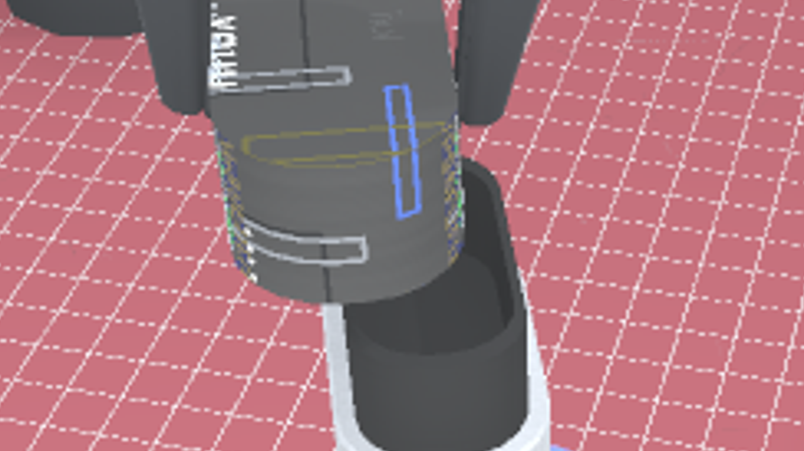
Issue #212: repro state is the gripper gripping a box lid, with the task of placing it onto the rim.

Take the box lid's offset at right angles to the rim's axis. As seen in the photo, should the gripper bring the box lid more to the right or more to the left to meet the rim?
It should bring it more to the right.
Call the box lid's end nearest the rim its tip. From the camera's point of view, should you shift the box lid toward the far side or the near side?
The near side
